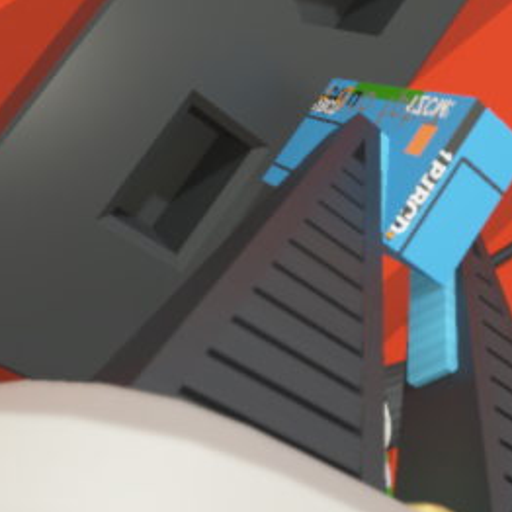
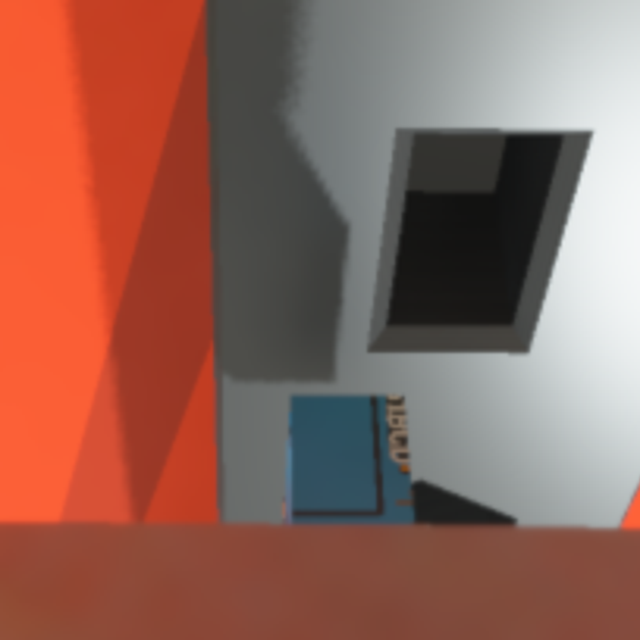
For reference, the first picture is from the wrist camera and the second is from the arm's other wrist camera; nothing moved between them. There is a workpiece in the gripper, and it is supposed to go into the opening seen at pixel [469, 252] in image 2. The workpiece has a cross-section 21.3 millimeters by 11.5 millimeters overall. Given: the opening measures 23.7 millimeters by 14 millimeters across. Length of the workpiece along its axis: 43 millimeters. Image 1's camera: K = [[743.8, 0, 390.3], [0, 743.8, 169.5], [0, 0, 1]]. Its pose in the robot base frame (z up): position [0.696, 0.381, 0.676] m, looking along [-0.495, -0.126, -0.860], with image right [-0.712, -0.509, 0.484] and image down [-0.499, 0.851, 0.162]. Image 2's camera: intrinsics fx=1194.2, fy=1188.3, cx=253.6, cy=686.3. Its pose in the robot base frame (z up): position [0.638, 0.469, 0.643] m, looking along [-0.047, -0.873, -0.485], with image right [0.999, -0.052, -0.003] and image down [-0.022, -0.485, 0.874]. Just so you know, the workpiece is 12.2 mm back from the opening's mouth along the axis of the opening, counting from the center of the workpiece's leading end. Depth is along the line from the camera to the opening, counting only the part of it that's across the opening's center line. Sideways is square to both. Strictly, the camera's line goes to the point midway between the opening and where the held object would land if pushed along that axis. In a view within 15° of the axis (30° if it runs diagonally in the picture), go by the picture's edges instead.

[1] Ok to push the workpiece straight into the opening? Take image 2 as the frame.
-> No. Move the workpiece 15.0 mm to the right and 15.7 mm toward the viewer. Then slide it straight in.
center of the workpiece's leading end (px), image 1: (322, 147)
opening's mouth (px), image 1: (187, 182)
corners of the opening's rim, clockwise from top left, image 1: (195, 104), (256, 150), (179, 257), (112, 217)
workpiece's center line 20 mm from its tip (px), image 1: (376, 165)
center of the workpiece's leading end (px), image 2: (339, 462)
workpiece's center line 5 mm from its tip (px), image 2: (340, 499)
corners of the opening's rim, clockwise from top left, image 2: (415, 147), (567, 149), (514, 340), (386, 338)
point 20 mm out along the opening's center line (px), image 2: (487, 402)
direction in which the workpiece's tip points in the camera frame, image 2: [0.00, -0.87, 0.49]
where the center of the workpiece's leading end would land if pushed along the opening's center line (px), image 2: (336, 378)
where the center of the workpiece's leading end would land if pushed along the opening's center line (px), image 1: (296, 138)

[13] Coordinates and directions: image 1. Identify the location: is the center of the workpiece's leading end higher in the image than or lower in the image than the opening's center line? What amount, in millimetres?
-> 15.8 mm higher

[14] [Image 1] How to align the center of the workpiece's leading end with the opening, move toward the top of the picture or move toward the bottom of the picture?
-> down
